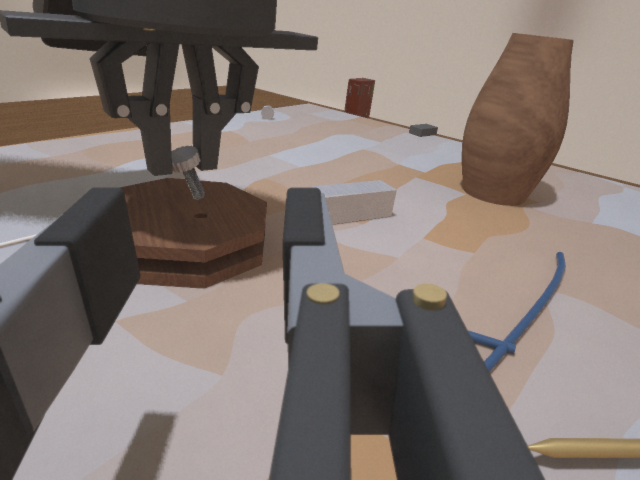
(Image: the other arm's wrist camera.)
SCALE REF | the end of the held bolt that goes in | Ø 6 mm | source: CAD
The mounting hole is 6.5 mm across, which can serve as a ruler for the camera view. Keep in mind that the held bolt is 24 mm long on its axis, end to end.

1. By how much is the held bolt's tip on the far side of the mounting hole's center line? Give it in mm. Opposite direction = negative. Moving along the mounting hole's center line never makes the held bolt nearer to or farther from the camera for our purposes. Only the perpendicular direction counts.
2.8

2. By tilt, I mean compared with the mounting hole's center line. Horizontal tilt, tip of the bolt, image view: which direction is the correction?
Left

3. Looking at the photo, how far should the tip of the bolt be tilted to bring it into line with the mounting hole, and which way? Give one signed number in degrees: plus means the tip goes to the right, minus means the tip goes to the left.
-18.3°

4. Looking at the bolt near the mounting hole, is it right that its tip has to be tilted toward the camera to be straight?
Yes

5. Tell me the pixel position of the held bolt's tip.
(199, 196)

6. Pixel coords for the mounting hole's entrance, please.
(200, 214)

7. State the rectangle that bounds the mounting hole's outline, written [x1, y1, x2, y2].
[194, 212, 207, 217]

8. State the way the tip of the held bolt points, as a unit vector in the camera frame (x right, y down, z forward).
[0.17, 0.71, 0.68]

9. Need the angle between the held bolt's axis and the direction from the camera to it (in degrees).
56.7°

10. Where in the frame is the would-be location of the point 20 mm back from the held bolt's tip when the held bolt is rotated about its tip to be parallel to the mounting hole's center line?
(199, 156)

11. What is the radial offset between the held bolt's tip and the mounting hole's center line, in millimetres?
2.9 mm
